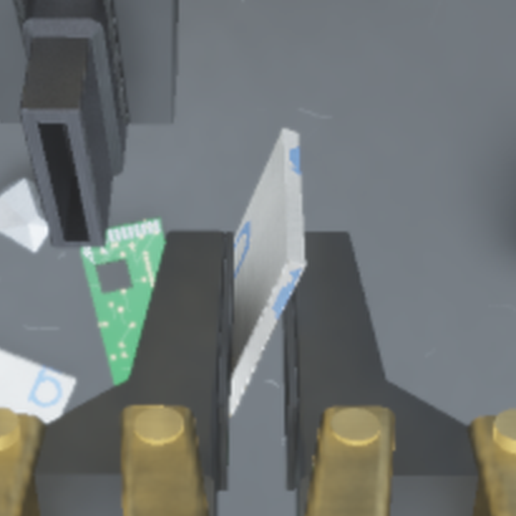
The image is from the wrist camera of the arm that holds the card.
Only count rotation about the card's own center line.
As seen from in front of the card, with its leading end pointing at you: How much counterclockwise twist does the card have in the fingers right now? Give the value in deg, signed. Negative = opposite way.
21

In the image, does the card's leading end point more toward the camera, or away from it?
Away

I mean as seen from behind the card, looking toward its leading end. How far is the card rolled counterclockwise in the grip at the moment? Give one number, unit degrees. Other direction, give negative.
-21

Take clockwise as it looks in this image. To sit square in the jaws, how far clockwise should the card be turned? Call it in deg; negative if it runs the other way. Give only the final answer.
-21

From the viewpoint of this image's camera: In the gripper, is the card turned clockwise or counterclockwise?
Clockwise
